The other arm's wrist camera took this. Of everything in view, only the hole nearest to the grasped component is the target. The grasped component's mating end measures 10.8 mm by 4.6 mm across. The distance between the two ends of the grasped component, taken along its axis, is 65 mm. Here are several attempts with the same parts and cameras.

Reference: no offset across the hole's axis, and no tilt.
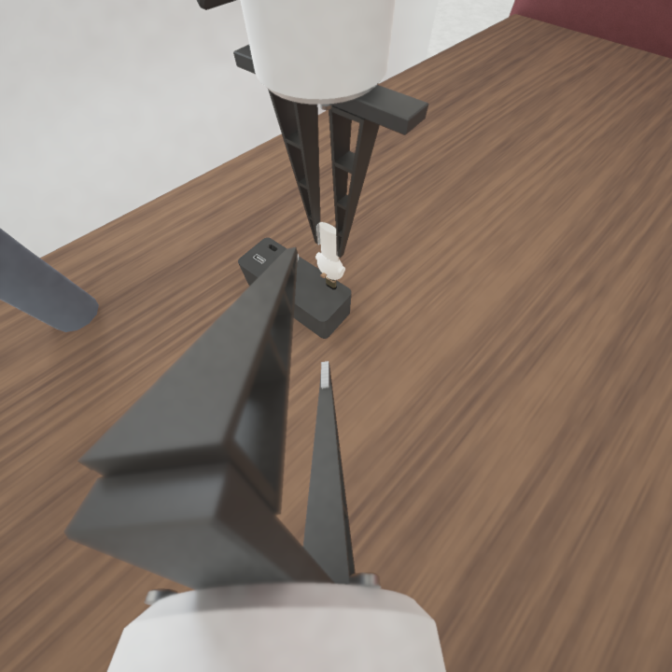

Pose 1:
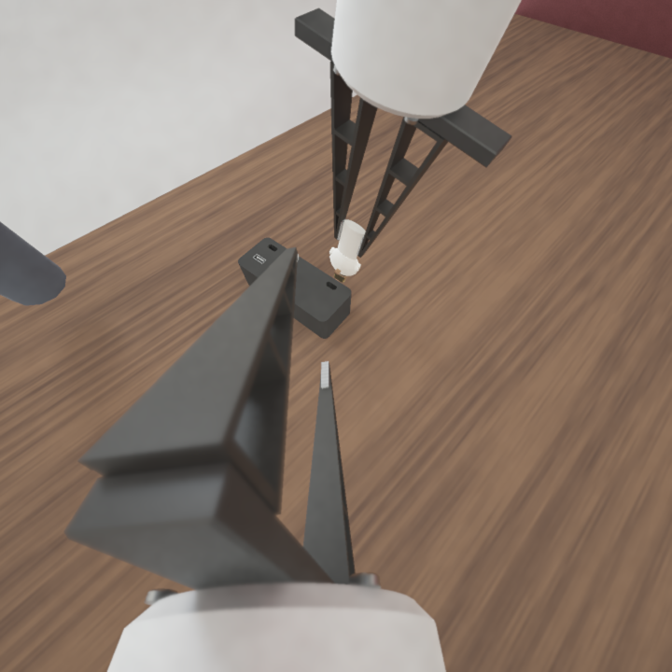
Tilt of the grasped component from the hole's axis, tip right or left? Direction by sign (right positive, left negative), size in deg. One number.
-9
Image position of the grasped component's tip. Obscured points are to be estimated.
[339, 278]
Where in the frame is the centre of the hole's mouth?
[331, 285]
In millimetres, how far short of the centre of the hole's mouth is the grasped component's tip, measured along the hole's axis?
10.3 mm

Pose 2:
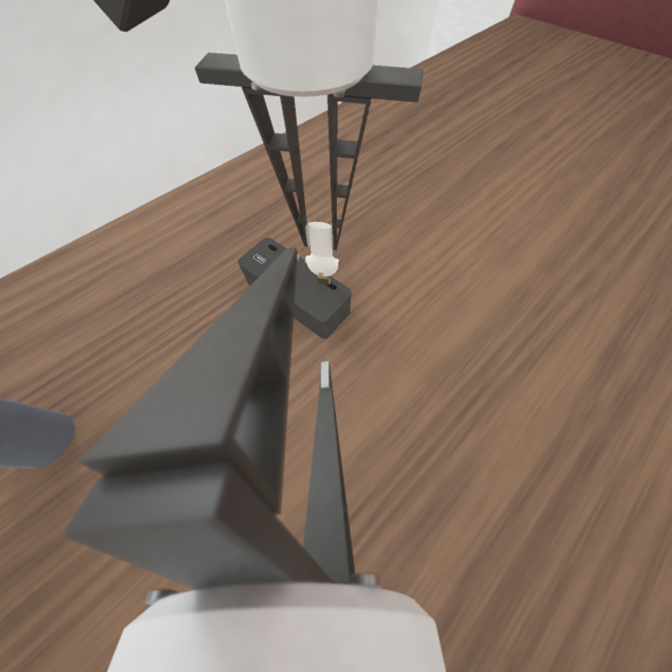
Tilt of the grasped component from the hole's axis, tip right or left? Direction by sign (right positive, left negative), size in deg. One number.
0
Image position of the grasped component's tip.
[324, 282]
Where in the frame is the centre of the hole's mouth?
[331, 285]
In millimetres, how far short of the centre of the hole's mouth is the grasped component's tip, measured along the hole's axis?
4.3 mm

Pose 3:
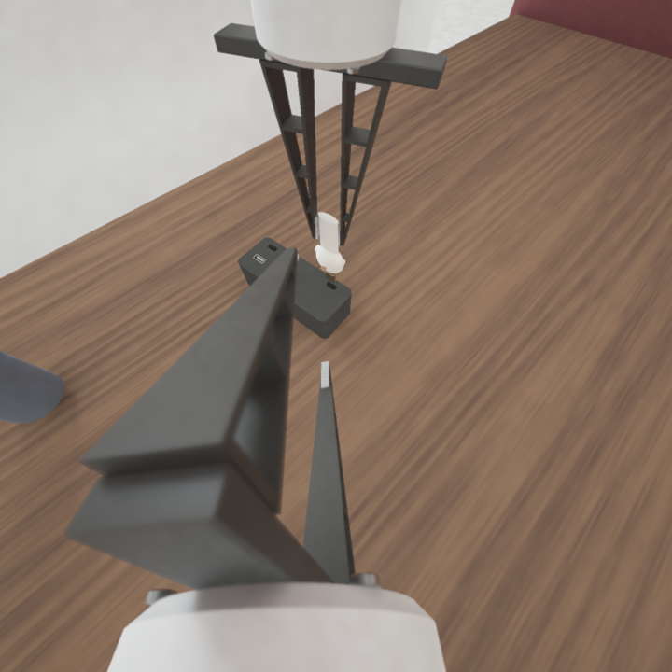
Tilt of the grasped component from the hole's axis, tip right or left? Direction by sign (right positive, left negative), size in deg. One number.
0
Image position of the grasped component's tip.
[330, 278]
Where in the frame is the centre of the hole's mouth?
[331, 285]
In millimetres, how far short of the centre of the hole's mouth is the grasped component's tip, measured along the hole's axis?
10.8 mm

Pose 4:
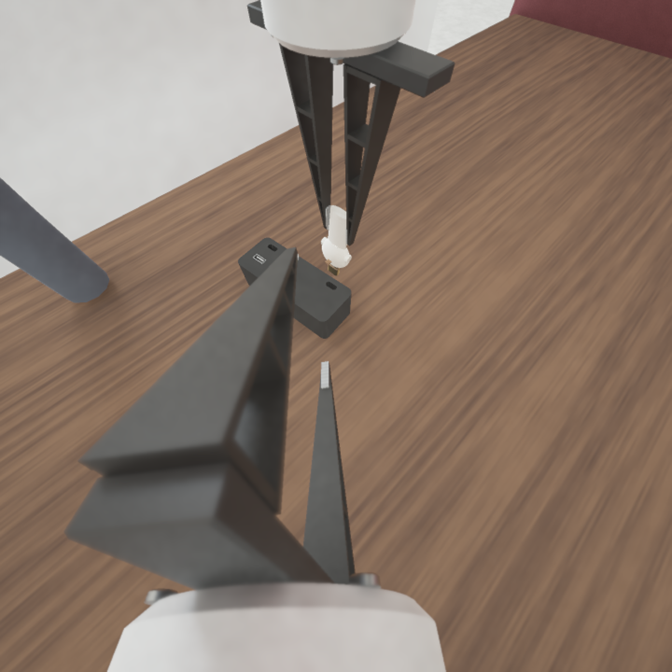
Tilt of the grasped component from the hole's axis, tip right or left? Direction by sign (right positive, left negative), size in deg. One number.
-5
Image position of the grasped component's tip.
[333, 271]
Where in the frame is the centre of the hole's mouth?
[331, 285]
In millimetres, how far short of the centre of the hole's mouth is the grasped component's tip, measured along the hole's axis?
16.2 mm

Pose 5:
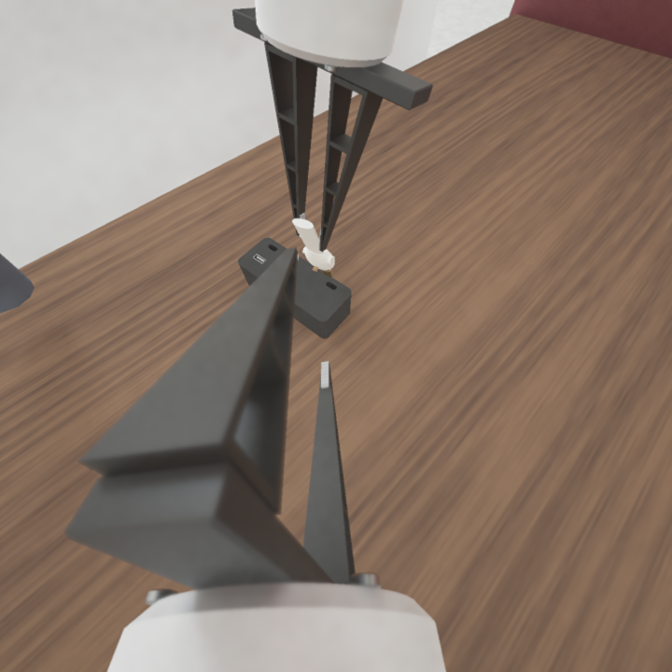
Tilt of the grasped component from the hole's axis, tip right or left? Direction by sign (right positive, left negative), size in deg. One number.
+13
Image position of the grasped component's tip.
[327, 273]
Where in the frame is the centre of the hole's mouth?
[331, 285]
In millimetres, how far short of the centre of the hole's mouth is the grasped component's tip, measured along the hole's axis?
12.8 mm

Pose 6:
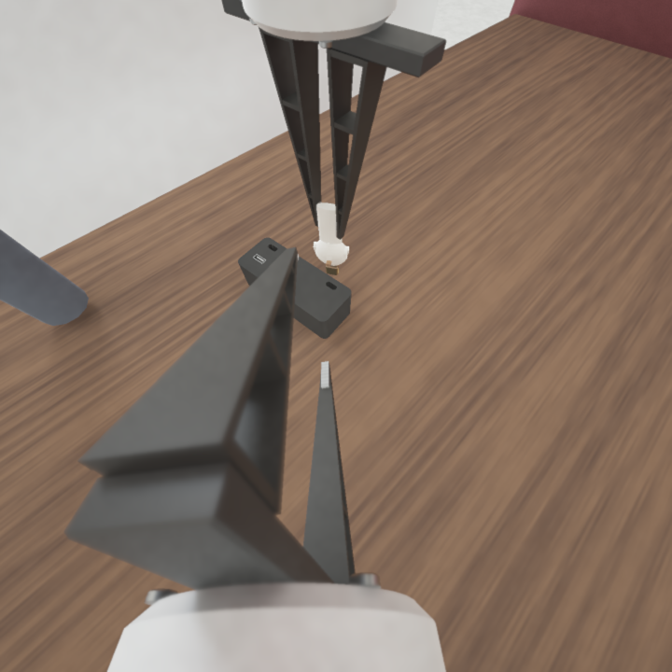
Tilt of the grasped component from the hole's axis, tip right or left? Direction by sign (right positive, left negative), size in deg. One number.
+1
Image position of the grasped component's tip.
[332, 272]
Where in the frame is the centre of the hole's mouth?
[331, 285]
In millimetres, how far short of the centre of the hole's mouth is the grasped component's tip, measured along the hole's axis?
20.3 mm

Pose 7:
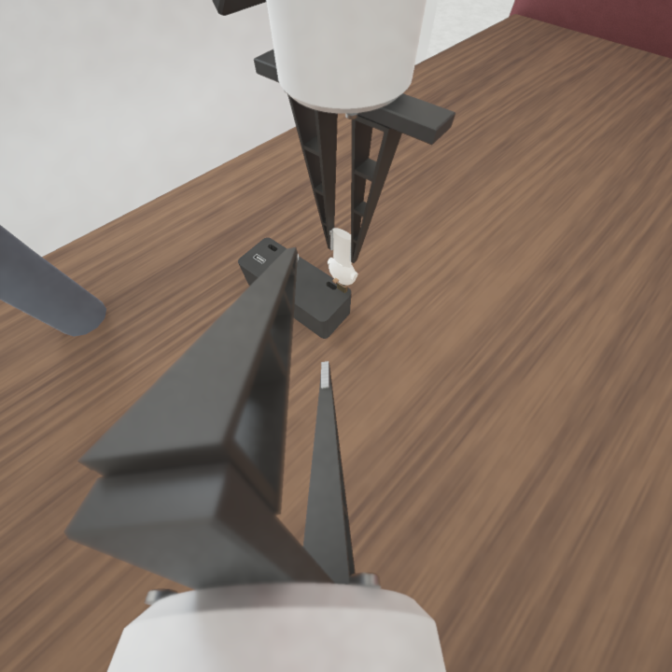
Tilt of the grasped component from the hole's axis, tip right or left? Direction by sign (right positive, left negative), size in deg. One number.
0
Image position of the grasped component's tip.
[342, 289]
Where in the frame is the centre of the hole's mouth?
[331, 285]
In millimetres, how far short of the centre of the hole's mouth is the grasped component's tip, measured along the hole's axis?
1.2 mm
